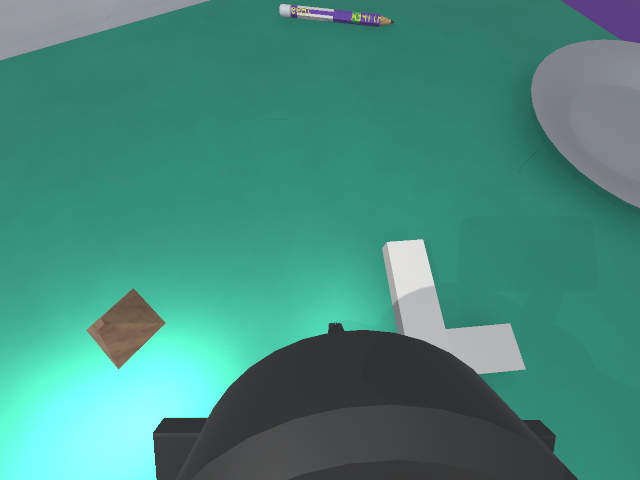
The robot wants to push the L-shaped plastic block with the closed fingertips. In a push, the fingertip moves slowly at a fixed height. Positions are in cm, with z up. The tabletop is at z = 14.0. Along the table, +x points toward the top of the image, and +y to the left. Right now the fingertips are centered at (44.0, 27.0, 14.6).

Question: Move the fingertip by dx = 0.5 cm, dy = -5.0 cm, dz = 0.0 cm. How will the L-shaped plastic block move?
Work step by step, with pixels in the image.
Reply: The push goes from (335, 326) to (419, 317).
In the image, it goes mostly right.
The center of mass is at (434, 318).
The push's line passes through the center of mass.
Pushing right, through the center of mass, slides it with almost no turn.
Answer: It slides along with almost no turn.
